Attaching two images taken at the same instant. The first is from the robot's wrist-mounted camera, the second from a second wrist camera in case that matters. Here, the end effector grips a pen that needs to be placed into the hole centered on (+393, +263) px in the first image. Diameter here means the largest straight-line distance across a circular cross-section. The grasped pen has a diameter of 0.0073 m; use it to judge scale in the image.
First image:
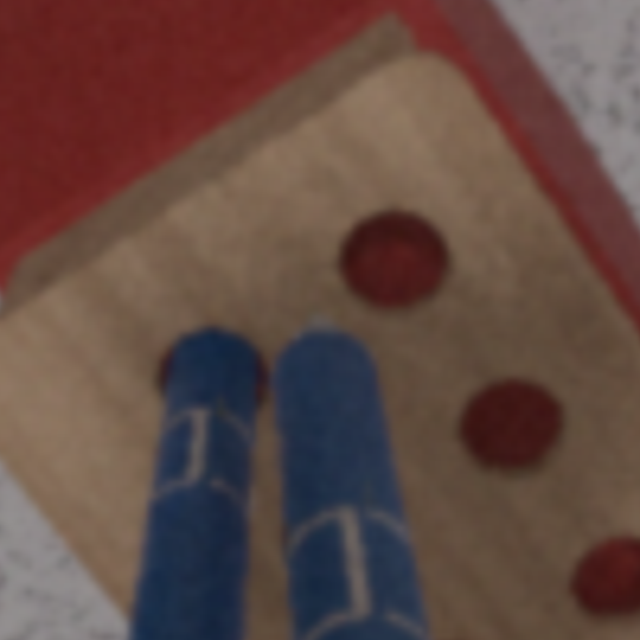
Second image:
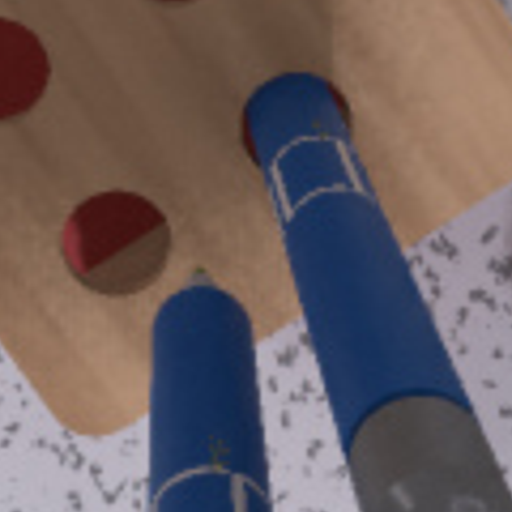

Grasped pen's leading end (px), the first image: (316, 313)
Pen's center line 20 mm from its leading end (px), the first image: (329, 413)
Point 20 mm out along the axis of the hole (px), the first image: (406, 352)
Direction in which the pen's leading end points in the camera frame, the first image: [-0.03, -0.20, 0.98]
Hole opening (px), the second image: (116, 243)
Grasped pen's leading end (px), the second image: (199, 271)
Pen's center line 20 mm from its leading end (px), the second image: (203, 371)
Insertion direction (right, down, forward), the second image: [0.01, -0.20, 0.98]
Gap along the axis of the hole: 9.2 mm
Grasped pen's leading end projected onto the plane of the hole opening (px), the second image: (193, 233)
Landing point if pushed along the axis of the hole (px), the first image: (315, 274)
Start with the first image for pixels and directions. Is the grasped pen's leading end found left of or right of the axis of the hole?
Left
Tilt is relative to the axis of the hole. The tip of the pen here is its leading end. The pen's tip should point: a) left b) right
b
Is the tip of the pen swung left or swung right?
It's swung left.
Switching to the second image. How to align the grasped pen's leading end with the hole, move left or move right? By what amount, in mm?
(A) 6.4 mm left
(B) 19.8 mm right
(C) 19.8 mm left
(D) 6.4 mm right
A
